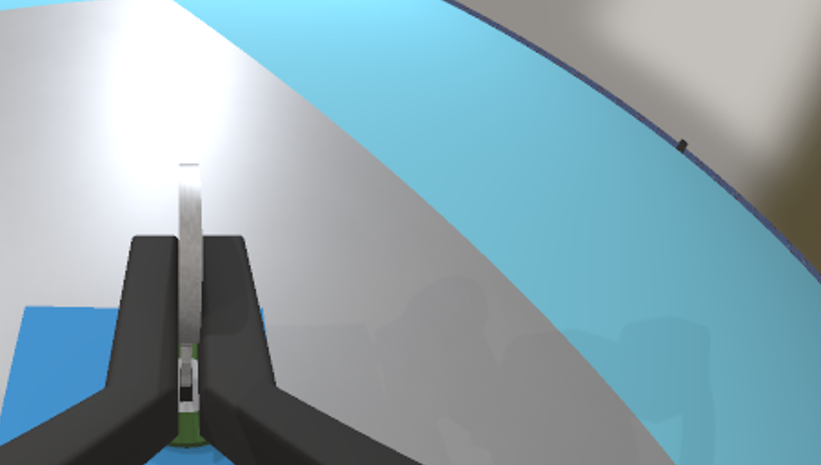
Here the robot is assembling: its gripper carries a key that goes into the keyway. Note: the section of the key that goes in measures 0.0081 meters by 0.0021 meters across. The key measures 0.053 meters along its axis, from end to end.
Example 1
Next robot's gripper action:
It's lined up and straight, so slide it straight in.
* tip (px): (185, 382)
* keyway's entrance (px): (186, 384)
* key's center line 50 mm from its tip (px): (189, 203)
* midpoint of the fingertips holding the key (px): (187, 268)
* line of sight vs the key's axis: 31.2°
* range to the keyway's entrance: 11.9 cm
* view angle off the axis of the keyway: 31.0°
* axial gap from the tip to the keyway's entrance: 1.0 mm
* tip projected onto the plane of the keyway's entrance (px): (185, 384)
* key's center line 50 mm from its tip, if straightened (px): (189, 203)
